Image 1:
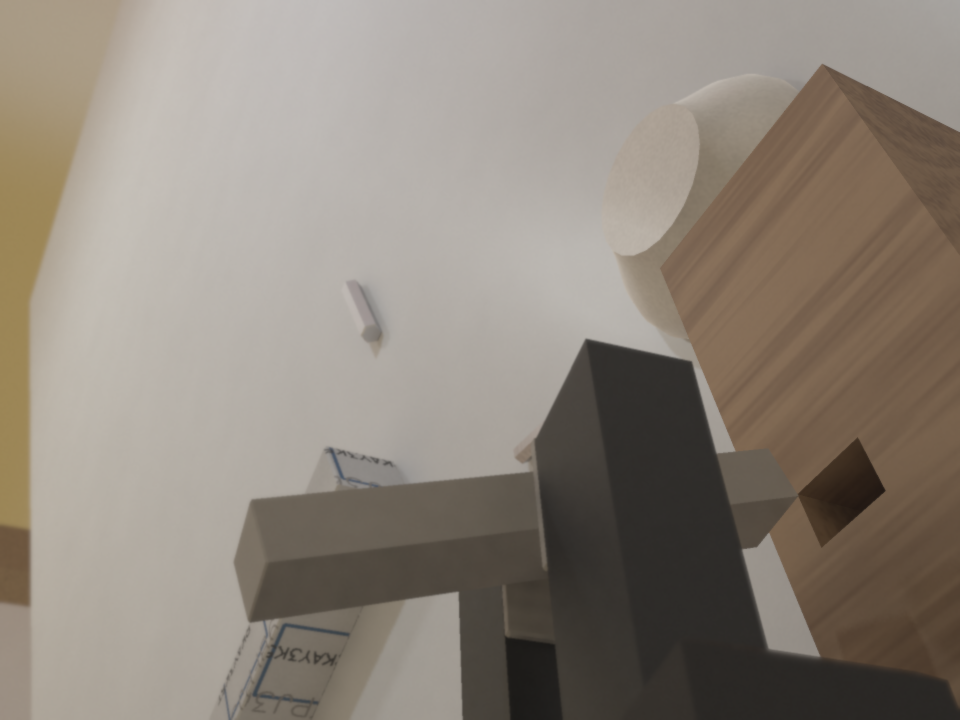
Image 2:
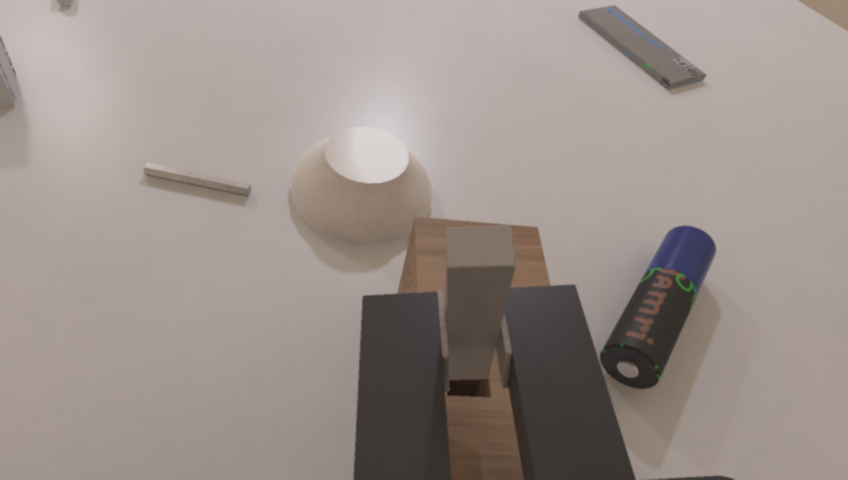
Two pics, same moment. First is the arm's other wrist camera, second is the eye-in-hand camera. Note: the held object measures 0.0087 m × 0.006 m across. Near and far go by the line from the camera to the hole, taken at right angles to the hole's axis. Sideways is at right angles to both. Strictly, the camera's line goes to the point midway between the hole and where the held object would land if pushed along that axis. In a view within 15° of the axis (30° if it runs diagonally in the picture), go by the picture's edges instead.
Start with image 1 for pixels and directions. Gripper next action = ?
Swing the held object's tail end 17° up in the image, pivoting on its tip. Move the held object 2.6 mm up in the image and 0.9 mm towards the camera. Then guide it straight in.
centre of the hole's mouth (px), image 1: (839, 492)
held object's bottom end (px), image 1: (763, 498)
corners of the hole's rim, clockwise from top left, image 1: (797, 494), (857, 436), (885, 490), (821, 548)
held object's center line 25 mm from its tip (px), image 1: (552, 524)
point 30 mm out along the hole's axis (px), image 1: (606, 429)
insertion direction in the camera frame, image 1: [0.87, 0.25, 0.43]
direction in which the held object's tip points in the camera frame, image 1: [0.89, -0.04, 0.45]
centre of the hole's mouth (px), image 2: (467, 381)
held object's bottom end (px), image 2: (466, 365)
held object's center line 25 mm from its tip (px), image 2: (471, 323)
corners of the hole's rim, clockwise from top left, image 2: (445, 365), (487, 367), (491, 397), (447, 395)
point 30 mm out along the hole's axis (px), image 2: (503, 304)
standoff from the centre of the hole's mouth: 8.9 mm
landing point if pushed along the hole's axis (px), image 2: (457, 385)
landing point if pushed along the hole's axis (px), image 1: (827, 514)

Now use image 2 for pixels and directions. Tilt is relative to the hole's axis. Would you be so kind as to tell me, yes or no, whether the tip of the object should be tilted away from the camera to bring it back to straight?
No

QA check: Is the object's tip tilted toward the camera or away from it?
The tip is tilted 16° away from the camera.
